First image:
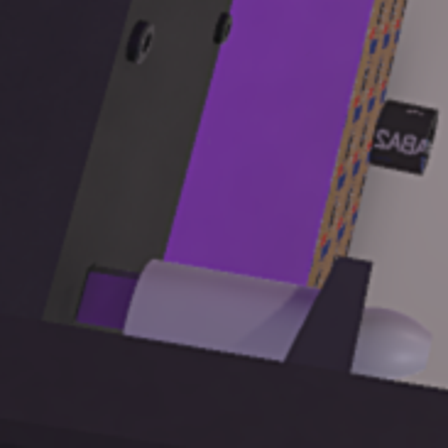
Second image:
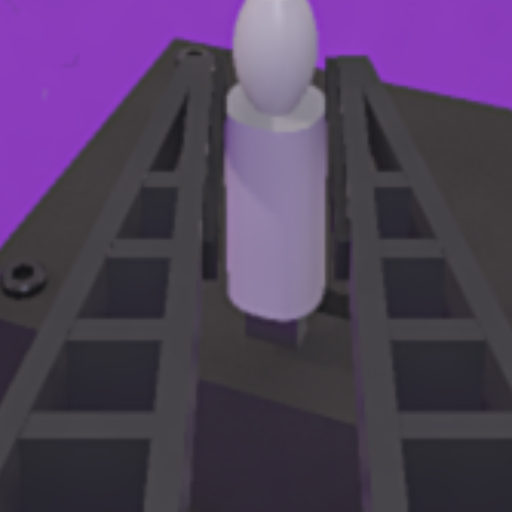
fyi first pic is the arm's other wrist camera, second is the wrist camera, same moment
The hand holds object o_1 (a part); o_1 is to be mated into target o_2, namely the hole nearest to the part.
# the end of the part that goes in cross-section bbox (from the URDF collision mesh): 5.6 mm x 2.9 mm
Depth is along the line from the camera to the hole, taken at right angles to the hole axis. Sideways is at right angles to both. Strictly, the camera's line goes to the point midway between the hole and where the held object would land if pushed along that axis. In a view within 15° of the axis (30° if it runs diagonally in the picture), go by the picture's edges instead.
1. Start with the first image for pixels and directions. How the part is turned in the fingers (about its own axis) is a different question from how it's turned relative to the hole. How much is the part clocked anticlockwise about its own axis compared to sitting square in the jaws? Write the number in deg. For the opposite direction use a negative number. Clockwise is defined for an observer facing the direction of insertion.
-21
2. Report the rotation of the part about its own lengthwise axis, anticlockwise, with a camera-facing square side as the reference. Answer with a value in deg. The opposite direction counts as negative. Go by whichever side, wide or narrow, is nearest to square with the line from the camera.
17
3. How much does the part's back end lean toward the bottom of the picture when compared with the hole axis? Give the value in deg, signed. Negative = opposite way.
0
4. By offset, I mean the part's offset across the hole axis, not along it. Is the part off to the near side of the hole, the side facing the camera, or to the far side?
near
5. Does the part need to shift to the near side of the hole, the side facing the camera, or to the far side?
far
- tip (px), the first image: (86, 293)
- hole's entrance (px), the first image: (85, 291)
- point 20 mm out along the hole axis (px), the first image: (249, 319)
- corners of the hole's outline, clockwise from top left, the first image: (87, 268), (97, 261), (83, 313), (73, 321)
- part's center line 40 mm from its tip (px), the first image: (427, 351)
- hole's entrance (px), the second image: (327, 300)
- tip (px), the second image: (276, 334)
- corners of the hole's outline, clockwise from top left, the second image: (305, 282), (360, 297), (350, 319), (293, 304)
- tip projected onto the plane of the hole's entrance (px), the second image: (276, 352)
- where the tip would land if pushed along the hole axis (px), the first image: (65, 289)
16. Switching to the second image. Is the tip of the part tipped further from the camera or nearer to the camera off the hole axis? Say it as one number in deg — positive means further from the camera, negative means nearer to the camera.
0
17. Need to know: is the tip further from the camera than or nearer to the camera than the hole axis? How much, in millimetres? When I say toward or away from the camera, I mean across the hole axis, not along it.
nearer, 7 mm
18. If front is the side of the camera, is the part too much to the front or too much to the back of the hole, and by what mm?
Too much to the front, 7 mm.
